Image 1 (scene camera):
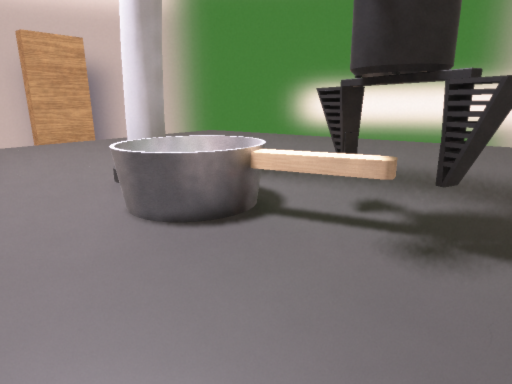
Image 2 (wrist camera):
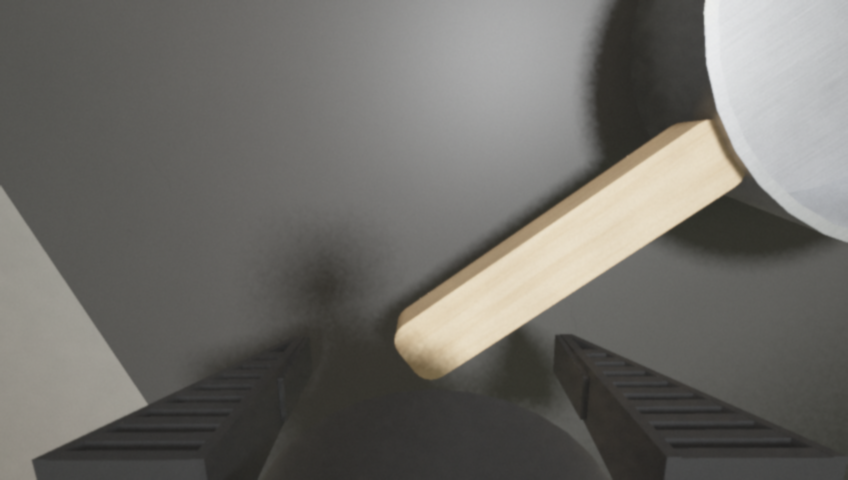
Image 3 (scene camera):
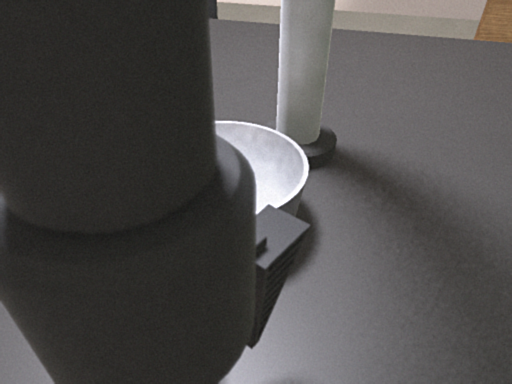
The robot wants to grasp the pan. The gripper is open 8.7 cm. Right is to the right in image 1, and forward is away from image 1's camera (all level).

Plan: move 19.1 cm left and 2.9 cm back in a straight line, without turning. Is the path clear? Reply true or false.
false
